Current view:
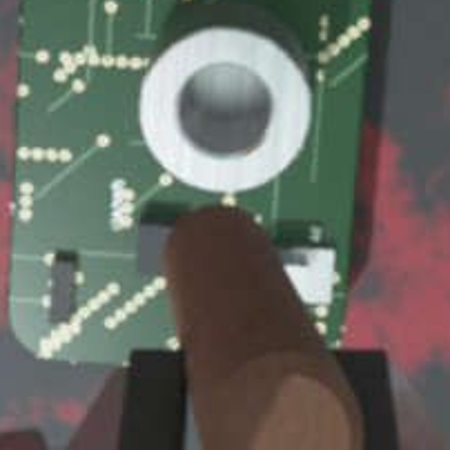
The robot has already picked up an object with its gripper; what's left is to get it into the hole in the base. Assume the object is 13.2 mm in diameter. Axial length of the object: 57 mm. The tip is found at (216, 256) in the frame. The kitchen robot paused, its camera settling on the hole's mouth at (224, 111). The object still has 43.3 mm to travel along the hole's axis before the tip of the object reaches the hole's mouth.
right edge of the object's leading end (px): (259, 258)
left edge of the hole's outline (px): (177, 108)
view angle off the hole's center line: 22 degrees
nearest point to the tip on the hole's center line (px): (216, 249)
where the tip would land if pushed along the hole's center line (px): (224, 117)
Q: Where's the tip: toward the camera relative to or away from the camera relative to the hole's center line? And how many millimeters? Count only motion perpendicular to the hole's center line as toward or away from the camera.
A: away, 1.0 mm
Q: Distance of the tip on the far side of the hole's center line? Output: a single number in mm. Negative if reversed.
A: 1.0
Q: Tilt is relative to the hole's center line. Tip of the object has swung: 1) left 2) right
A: 1
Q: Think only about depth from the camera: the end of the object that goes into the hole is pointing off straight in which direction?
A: Away from the camera
